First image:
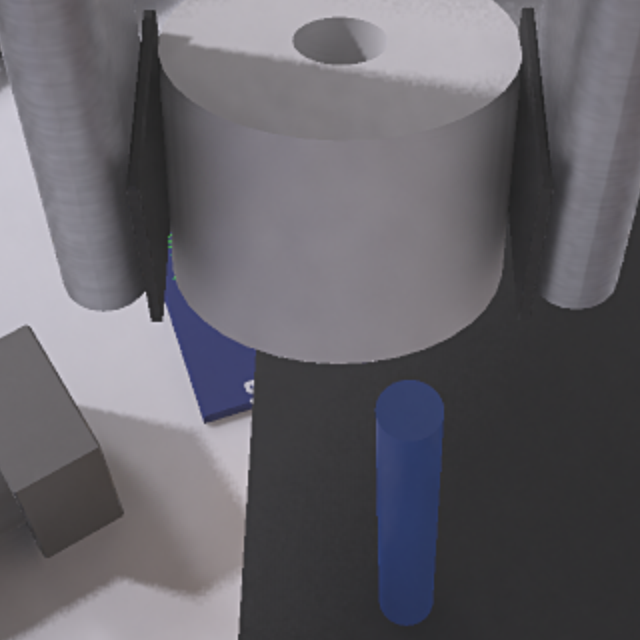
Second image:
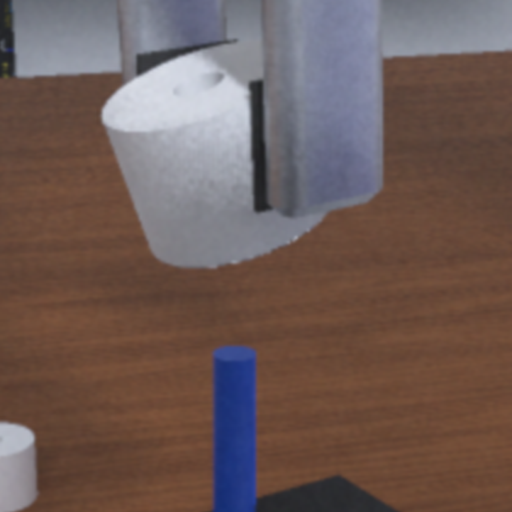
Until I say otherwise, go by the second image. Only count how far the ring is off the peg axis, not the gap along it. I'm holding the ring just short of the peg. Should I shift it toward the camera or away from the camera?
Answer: I should shift it away from the camera.
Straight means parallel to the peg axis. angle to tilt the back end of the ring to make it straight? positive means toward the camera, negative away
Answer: -9°
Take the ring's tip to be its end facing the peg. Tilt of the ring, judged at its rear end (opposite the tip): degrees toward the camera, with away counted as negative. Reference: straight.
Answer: 9°
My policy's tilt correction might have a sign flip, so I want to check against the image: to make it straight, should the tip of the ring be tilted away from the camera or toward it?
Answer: The tip should be tilted toward the camera.
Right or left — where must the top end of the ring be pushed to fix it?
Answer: It must be pushed to the right.
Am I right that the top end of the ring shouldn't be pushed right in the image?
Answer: No
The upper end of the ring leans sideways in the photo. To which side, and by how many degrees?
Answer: Left, 17°
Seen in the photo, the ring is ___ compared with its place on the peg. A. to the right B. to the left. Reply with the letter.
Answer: A
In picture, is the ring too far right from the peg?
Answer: Yes
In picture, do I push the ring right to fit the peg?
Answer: No
